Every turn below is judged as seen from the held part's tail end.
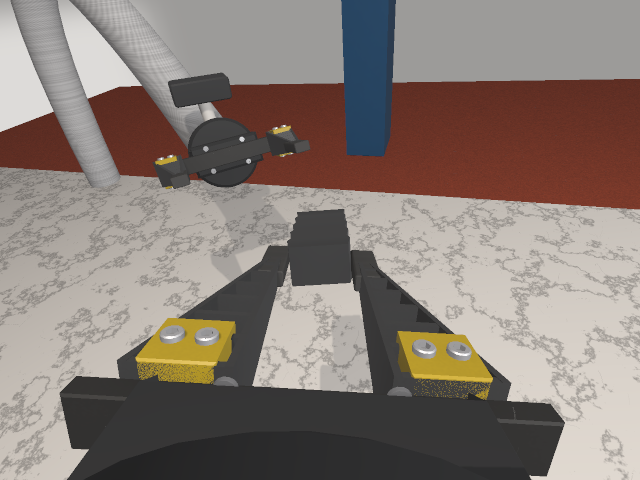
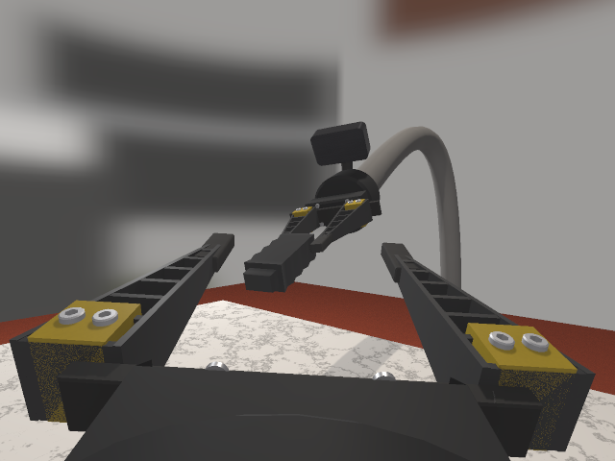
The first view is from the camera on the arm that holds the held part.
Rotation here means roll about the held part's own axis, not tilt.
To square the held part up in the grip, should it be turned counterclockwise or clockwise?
clockwise
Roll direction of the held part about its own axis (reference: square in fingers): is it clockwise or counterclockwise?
counterclockwise
